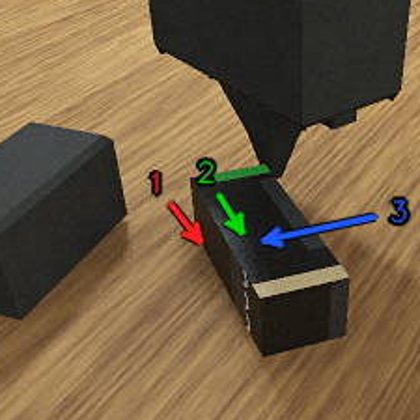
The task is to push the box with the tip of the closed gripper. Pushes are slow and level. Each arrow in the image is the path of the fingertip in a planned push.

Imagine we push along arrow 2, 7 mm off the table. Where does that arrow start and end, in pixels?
From (219, 195) to (241, 231)

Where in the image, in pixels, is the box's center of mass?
(263, 252)

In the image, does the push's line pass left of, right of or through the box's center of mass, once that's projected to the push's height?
Through it

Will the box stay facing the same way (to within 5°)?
Yes.
